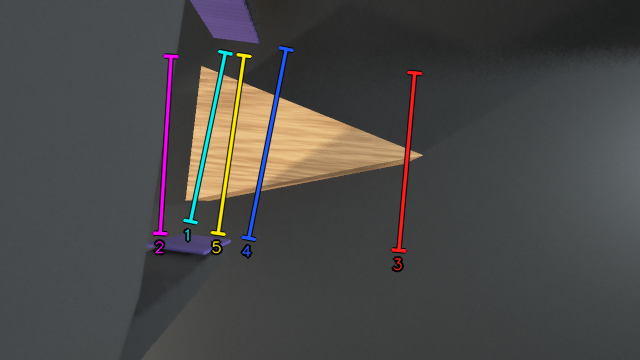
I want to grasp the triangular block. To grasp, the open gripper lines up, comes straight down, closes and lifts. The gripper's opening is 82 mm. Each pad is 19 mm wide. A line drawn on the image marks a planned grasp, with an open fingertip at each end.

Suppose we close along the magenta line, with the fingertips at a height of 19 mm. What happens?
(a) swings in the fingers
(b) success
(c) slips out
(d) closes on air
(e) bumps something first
d
